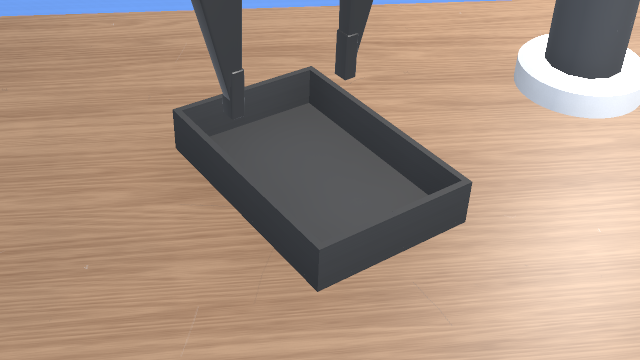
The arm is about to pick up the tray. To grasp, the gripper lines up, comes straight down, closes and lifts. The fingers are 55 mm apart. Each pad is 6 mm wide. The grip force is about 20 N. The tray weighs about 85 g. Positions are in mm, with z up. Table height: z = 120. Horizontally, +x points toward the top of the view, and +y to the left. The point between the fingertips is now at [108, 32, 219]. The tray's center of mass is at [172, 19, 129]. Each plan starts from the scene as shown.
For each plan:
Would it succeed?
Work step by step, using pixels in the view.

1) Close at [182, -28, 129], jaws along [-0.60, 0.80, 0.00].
Open fingertips: [357, 179] and [427, 148]
Their height above the table: 9 mm
Way in: clear.
The fingers overlap it by 19 mm from their tips.
Width at the pads: 3 mm
Once gripped, the pads press on it head-on.
Weight: about 85 g
Center of mass: [313, 171], 52 mm horizontally from the middle of where it's gripped
The pads can hold that.
Answer: Yes.

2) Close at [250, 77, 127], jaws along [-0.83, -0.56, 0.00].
Open fingertips: [206, 83] and [246, 121]
Their height above the table: 7 mm
Way in: clear.
The fingers overlap it by 21 mm from their tips.
Width at the pads: 3 mm
Once gripped, the pads press on it head-on.
Weight: about 85 g
Center of mass: [313, 171], 73 mm horizontally from the middle of where it's gripped
The pads can hold that.
Answer: Yes.
